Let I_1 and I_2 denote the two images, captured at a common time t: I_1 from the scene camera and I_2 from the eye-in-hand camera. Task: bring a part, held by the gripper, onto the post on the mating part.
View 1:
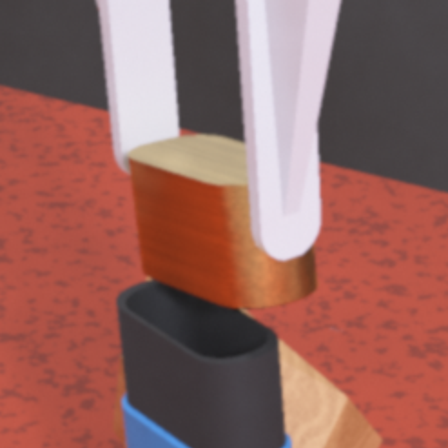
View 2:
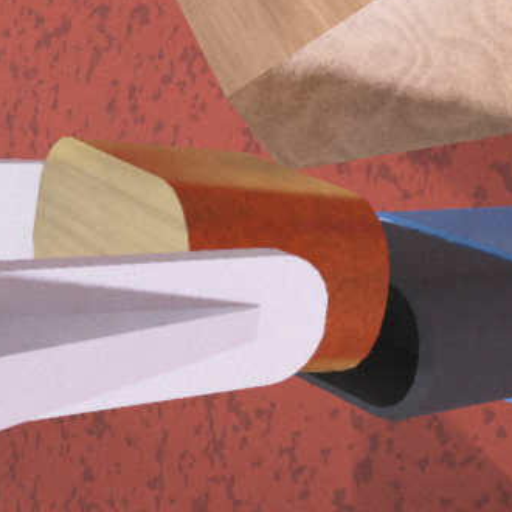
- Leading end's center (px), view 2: (285, 252)
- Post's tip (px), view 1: (195, 319)
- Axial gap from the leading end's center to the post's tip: 0.005 m
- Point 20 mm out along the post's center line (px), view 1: (186, 214)
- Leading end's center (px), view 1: (228, 279)
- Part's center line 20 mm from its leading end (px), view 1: (216, 168)

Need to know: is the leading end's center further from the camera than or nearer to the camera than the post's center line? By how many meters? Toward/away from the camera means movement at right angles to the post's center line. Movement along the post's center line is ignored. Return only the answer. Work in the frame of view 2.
Nearer, 0.002 m
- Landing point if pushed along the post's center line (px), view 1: (230, 304)
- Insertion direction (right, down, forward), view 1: [0.04, 0.90, 0.44]

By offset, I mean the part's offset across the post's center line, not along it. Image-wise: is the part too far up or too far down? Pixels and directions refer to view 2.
Too far up
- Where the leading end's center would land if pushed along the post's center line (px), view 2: (321, 250)
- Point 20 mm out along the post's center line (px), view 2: (166, 334)
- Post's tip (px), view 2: (317, 316)
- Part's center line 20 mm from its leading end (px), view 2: (116, 246)

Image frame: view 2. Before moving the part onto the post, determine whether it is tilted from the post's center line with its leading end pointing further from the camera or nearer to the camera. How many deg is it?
Nearer, 7°

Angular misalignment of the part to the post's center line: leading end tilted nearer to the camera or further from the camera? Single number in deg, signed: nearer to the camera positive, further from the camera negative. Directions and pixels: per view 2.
7

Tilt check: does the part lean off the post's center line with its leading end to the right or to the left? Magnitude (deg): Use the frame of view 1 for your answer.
Right, 1°

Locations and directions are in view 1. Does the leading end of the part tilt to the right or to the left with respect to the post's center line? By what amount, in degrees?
Right, 1°
